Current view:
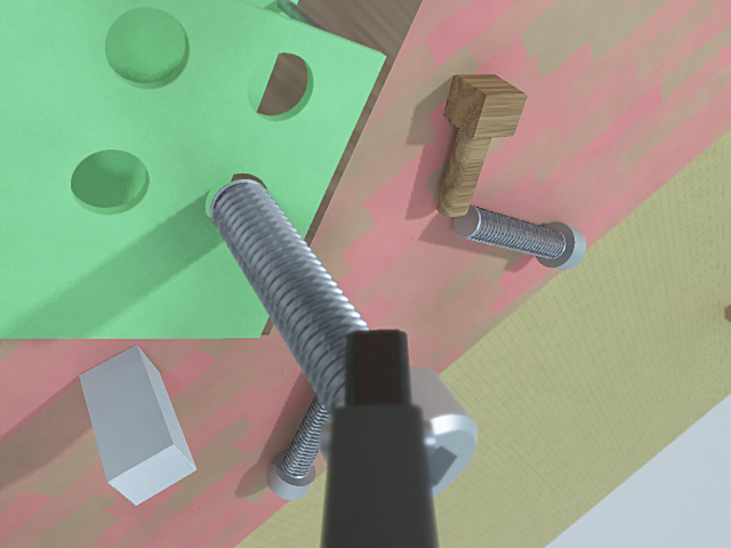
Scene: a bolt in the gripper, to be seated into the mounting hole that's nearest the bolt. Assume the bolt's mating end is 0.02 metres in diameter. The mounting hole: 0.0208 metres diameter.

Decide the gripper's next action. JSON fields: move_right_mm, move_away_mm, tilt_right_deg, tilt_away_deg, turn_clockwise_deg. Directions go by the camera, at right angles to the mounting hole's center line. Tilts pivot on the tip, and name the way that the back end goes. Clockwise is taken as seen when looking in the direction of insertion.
{"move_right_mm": 0.0, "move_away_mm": -0.1, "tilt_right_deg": 0, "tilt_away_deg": 0, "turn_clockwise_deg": 0}
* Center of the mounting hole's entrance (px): (237, 202)
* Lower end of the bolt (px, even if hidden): (239, 204)
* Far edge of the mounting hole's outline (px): (251, 223)
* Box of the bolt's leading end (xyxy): [211, 179, 266, 229]
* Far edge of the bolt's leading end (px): (251, 223)
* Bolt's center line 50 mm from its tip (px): (305, 303)
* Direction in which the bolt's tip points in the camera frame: [-0.48, -0.59, 0.65]
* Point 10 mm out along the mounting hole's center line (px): (248, 219)
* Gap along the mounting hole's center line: 1.5 mm
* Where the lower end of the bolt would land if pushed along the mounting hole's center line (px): (237, 202)
